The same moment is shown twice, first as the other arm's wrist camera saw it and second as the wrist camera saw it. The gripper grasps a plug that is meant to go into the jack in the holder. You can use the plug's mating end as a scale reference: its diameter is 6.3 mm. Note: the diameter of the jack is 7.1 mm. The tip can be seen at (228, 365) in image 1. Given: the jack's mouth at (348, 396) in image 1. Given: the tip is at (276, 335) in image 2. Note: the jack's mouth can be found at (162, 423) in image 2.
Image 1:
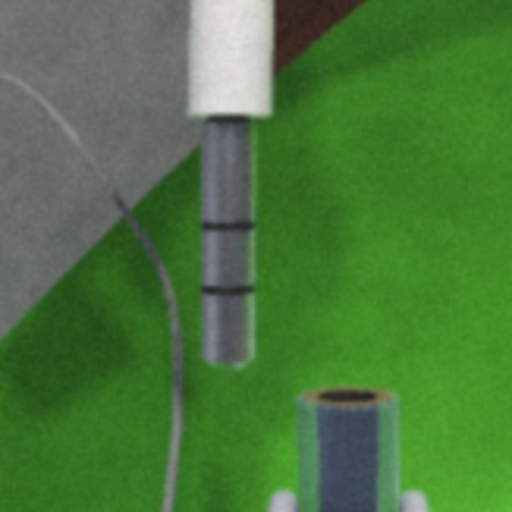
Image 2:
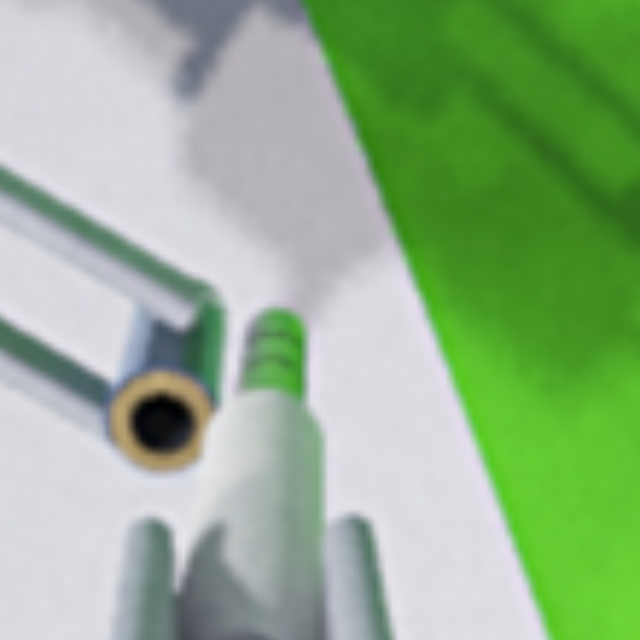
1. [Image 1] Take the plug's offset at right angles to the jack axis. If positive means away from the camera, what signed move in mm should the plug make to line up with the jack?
-5.5 mm
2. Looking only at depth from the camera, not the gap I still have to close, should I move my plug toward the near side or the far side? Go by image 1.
Toward the near side.
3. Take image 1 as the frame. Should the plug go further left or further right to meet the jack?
right
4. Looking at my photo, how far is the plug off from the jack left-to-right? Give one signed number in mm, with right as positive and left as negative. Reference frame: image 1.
-14.2 mm
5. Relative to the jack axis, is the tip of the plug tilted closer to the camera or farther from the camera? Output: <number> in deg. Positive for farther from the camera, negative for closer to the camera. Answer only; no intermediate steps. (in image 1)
1.2
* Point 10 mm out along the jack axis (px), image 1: (348, 311)
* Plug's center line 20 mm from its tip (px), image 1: (228, 200)
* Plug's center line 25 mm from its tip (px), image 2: (268, 425)
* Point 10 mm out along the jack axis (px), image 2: (156, 459)
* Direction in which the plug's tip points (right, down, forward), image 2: [0.04, -0.41, 0.91]
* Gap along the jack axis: 2.9 mm
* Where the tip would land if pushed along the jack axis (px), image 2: (276, 326)
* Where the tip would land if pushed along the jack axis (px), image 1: (228, 389)
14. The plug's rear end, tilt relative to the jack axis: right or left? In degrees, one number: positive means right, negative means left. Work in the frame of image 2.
-1.6
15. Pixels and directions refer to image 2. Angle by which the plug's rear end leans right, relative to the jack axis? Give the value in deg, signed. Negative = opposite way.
-1.6
